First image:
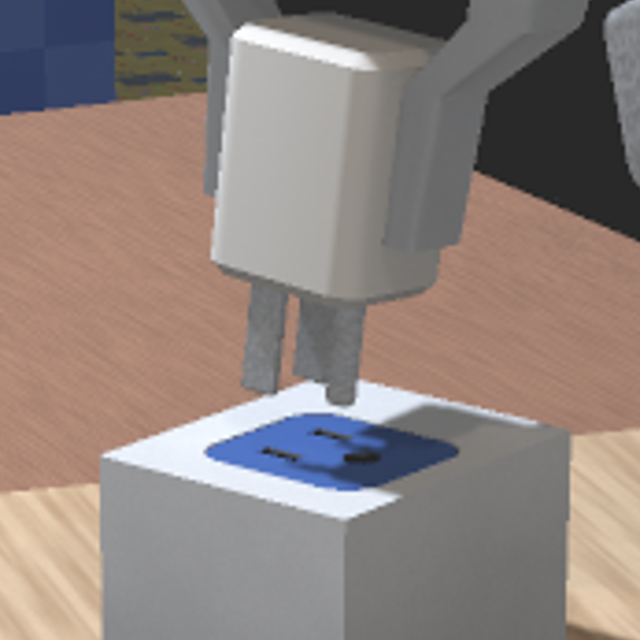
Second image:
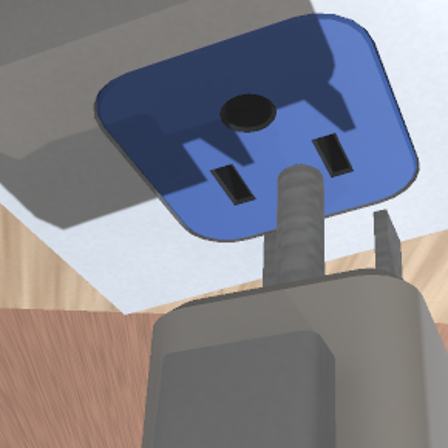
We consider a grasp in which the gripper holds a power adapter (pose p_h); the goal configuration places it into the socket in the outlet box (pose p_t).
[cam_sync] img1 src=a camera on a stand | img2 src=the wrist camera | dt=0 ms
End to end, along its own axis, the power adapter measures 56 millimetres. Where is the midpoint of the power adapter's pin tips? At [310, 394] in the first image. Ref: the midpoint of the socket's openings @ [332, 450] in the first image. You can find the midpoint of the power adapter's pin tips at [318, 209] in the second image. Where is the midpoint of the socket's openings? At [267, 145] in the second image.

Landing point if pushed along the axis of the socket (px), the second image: [309, 135]
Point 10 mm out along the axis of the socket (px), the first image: [332, 388]

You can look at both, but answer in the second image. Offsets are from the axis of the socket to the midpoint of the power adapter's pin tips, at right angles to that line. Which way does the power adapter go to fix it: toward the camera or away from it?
Away from the camera, 1 mm.
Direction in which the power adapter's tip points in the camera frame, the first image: [-0.10, 0.92, 0.37]
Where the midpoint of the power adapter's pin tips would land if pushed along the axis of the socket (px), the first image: [310, 457]

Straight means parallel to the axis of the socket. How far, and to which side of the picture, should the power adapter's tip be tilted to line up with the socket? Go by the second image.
6° to the left

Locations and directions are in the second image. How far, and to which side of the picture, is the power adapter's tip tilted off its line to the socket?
6° to the right

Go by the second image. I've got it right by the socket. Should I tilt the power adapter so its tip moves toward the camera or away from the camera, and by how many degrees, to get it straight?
Tip toward the camera, 2°

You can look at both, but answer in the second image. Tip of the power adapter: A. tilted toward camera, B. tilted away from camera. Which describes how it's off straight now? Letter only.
B
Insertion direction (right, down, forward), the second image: [-0.10, -0.88, 0.46]
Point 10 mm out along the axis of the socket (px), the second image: [274, 217]
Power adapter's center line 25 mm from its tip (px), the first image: [327, 235]
